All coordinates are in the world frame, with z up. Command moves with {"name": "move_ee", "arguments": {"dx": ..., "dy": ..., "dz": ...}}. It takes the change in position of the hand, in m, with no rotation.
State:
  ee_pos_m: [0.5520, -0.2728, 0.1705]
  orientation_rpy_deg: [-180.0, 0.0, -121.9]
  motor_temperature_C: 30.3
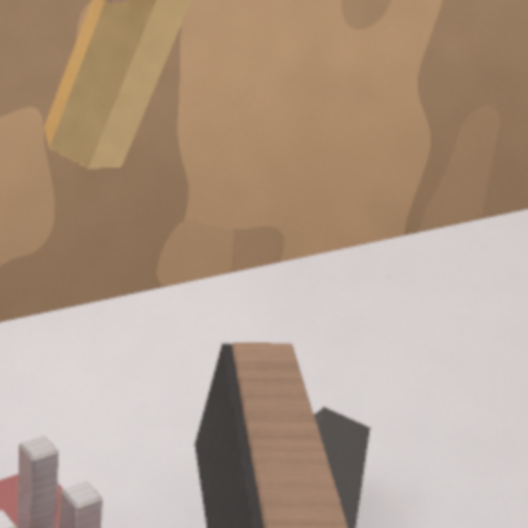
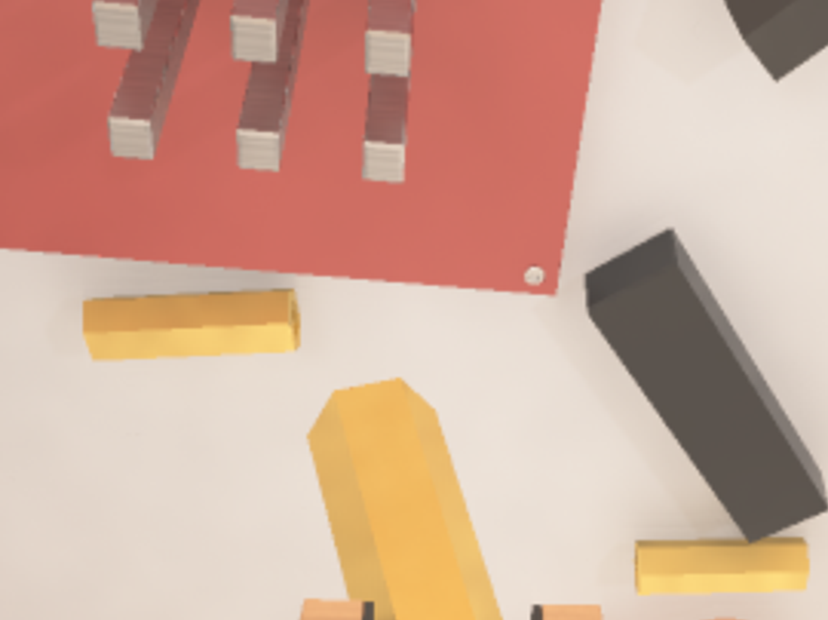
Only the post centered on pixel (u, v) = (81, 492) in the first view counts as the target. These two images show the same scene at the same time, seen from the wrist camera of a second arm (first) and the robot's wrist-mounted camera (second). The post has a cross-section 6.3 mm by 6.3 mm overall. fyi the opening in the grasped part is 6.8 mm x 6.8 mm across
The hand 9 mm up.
{"name": "move_ee", "arguments": {"dx": 0.0000, "dy": 0.0000, "dz": 0.0090}}
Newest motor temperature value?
30.3 C
